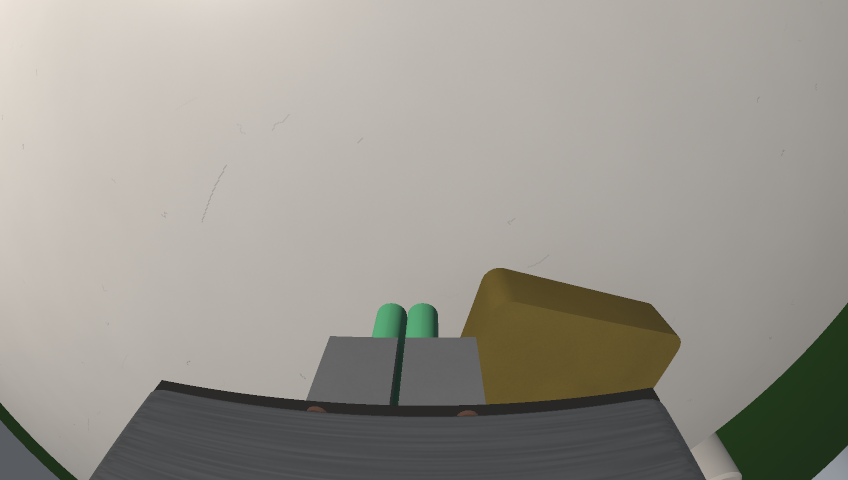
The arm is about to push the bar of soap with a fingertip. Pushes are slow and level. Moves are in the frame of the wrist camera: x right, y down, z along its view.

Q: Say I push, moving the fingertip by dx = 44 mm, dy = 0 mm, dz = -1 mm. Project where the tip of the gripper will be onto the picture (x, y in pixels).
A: (528, 317)

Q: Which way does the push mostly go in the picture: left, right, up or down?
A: right

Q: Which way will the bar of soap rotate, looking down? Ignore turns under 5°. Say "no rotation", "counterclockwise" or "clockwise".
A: clockwise
